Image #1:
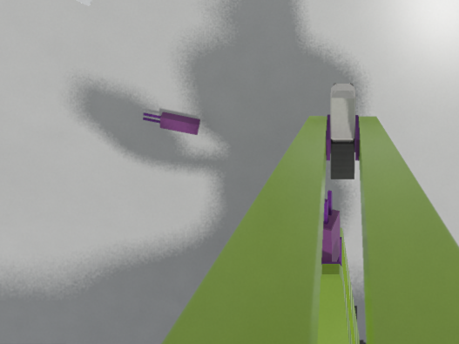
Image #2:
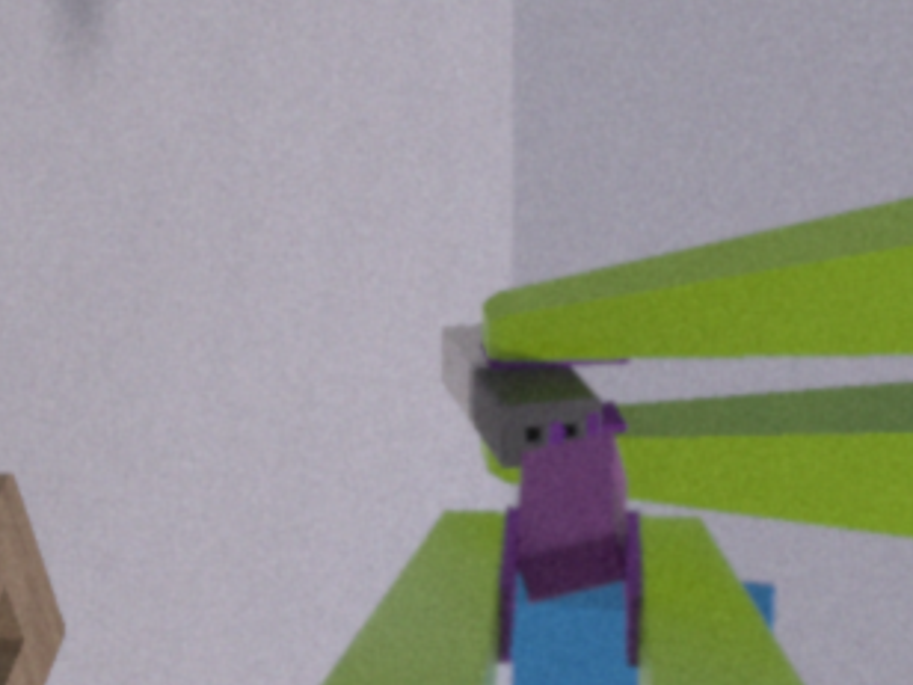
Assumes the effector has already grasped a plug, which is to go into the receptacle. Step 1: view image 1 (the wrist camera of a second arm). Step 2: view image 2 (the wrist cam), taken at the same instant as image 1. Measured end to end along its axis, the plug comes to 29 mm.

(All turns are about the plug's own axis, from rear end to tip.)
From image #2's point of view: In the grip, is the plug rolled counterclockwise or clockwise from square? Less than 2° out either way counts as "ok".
counterclockwise
